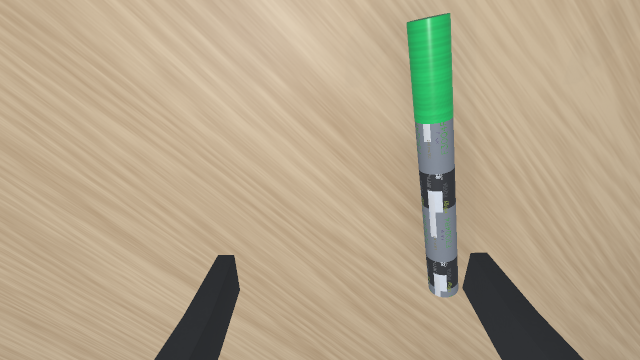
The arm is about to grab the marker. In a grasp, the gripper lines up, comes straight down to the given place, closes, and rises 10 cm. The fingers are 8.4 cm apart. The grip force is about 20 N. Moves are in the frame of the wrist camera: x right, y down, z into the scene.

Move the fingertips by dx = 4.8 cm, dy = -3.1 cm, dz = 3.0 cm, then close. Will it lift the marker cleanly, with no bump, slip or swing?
No

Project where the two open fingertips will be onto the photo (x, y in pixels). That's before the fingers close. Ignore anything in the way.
[358, 188] and [540, 186]

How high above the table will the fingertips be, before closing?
1.4 cm

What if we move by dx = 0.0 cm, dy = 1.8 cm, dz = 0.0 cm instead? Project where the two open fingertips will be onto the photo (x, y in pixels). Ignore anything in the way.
[237, 323] and [466, 321]
